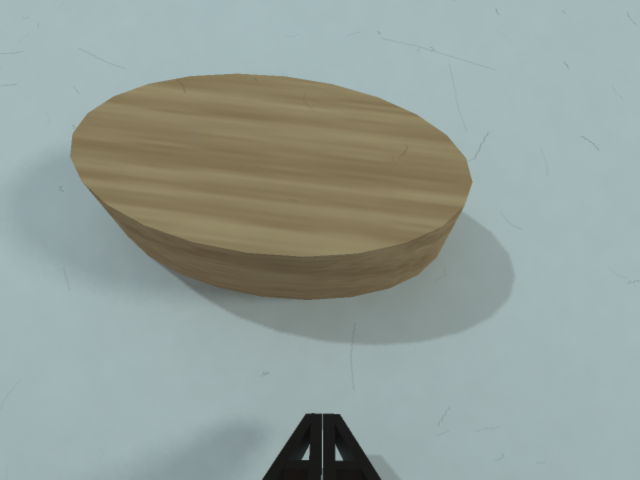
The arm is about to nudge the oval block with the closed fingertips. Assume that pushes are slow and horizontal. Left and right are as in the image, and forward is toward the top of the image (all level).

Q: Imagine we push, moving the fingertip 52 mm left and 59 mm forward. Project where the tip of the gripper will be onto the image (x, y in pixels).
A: (140, 205)

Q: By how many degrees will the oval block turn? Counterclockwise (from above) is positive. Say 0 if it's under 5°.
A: -14
